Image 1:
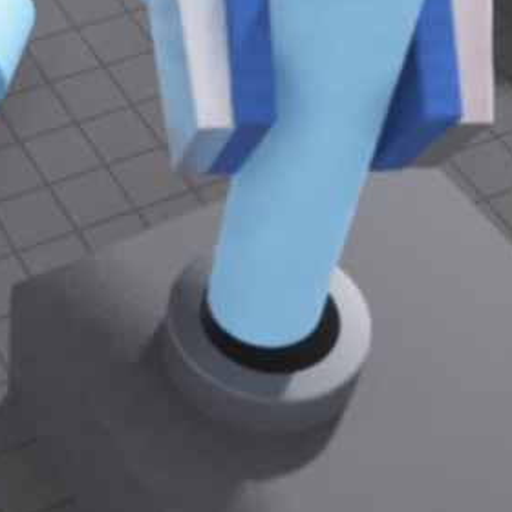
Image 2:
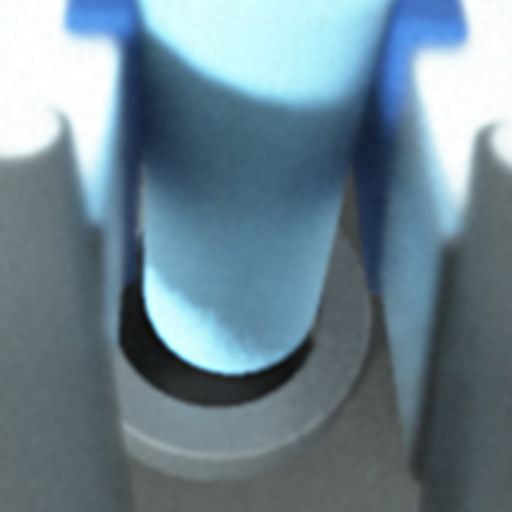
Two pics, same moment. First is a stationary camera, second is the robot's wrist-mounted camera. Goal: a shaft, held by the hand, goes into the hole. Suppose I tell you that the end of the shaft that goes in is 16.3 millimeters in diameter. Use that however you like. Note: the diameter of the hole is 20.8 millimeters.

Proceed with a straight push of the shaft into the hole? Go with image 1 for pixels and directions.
Yes. It's lined up and straight, so guide it straight in.
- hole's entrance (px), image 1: (269, 315)
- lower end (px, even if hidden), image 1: (262, 308)
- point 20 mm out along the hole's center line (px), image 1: (294, 226)
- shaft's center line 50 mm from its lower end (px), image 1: (331, 50)
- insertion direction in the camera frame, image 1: [-0.03, 0.62, 0.78]
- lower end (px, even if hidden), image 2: (231, 296)
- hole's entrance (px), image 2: (215, 303)
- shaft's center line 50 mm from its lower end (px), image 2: (259, 28)
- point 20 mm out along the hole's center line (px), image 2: (222, 218)
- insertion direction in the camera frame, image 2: [0.01, 0.51, 0.86]
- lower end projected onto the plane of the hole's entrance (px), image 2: (230, 303)
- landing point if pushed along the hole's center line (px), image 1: (260, 316)
